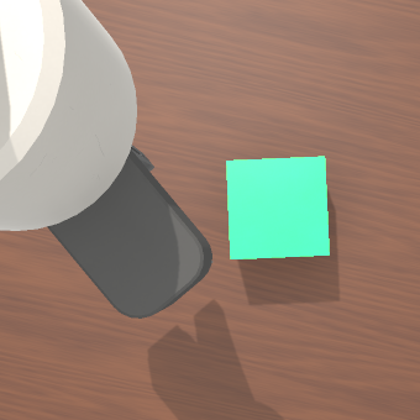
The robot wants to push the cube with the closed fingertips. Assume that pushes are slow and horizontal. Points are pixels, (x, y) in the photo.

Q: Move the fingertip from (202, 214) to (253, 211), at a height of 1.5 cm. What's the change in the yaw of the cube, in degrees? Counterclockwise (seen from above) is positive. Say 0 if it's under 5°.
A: 0
